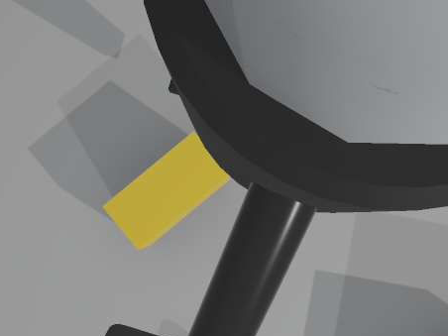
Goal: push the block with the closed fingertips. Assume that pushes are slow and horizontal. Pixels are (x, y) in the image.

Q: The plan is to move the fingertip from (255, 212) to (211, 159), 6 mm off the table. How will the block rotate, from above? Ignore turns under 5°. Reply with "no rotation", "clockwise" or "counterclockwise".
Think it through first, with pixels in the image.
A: In the image, it goes mostly up.
The center of mass is at (170, 192).
The push's line passes right of the center of mass.
Pushing up, right of the center of mass, turns it counterclockwise.
Answer: counterclockwise
